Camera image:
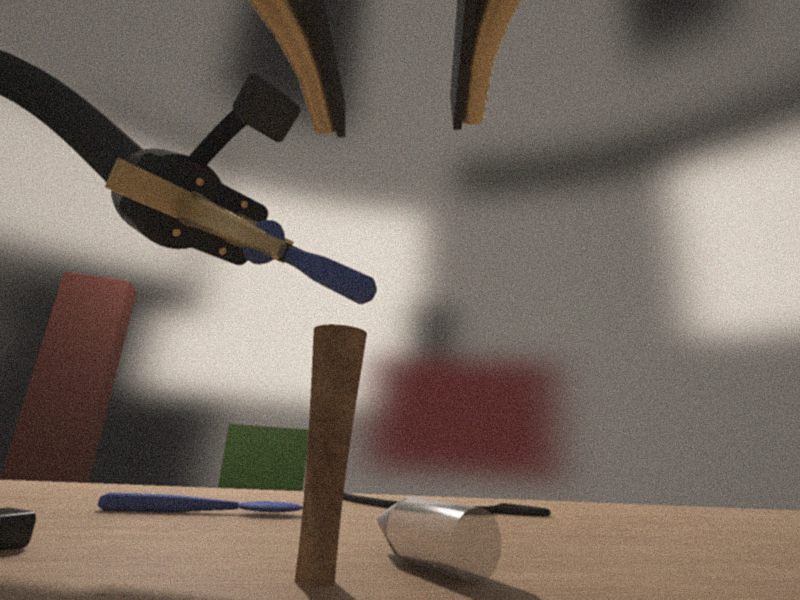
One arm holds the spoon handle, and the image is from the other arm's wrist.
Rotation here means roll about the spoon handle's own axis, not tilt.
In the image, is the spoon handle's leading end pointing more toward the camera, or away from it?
Toward
